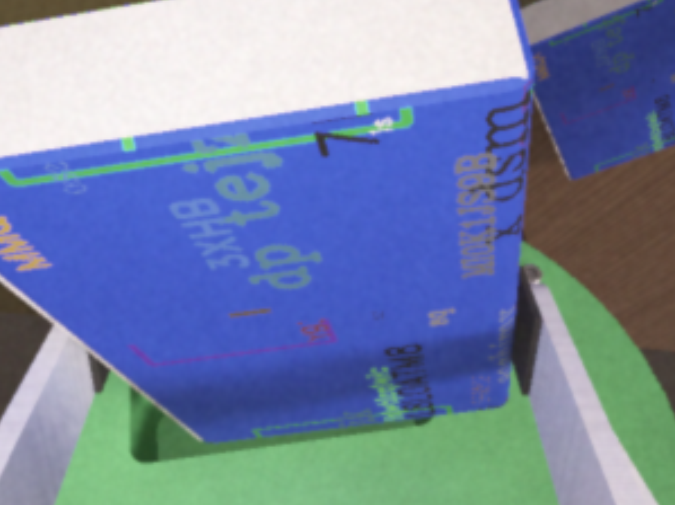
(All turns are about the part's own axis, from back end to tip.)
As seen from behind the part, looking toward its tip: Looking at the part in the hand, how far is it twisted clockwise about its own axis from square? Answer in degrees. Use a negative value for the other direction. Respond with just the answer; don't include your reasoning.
-5
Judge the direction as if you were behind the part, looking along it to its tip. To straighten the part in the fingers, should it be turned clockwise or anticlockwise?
clockwise
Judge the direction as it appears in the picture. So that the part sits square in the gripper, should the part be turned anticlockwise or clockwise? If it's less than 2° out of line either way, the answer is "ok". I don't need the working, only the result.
clockwise
